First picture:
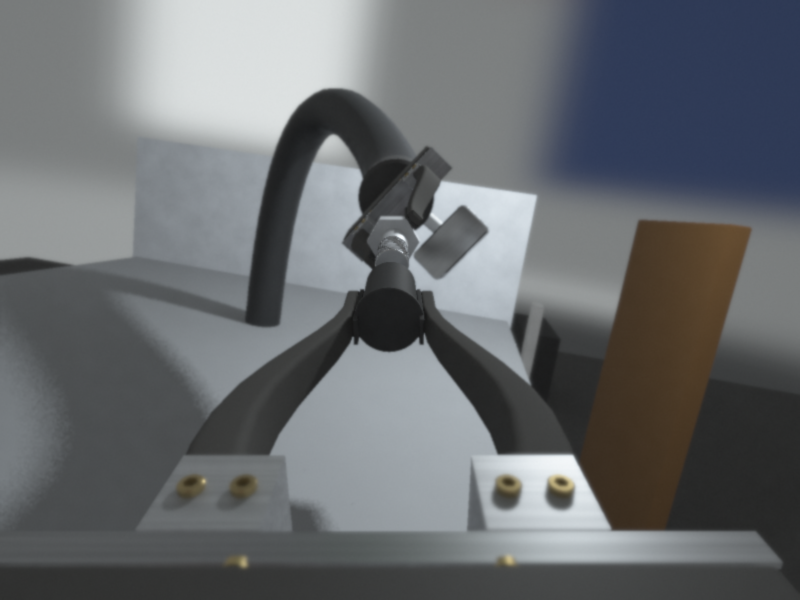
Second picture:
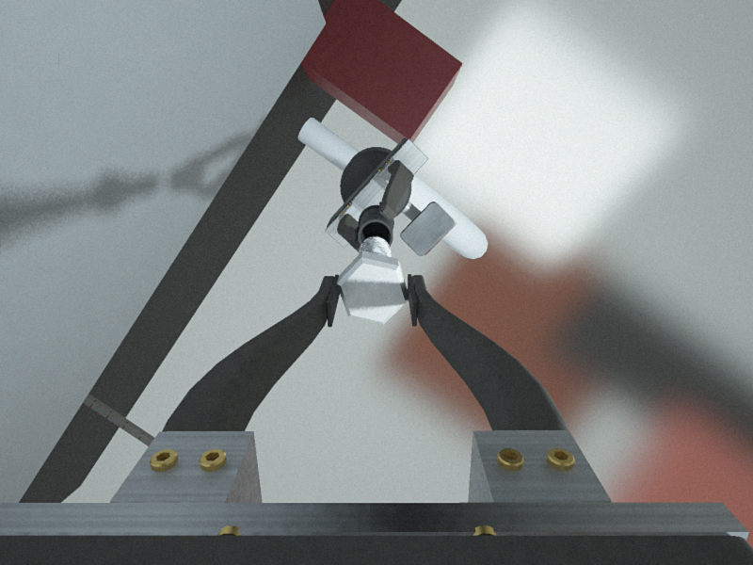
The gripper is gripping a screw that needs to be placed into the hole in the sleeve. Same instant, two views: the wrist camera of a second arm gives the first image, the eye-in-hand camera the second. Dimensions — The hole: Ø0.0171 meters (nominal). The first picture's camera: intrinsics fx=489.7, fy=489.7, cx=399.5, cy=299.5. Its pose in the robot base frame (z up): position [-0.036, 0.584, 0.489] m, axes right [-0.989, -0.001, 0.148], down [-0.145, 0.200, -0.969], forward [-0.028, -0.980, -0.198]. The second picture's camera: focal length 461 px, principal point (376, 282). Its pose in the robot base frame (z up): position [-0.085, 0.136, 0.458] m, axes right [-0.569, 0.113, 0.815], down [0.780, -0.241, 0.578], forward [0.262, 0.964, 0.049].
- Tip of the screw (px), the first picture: (392, 265)
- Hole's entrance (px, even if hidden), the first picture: (390, 285)
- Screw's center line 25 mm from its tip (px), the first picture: (392, 252)
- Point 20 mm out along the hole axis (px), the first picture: (391, 271)
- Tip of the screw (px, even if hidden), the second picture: (375, 251)
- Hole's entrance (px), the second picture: (375, 236)
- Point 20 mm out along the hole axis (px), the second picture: (375, 246)
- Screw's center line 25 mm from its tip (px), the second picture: (374, 266)
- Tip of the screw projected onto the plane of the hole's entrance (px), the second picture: (375, 236)
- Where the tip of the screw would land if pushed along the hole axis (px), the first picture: (390, 285)
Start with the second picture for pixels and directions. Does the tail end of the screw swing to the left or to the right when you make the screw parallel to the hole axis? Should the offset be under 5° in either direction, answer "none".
none
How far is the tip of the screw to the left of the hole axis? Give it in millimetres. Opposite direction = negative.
-0.1
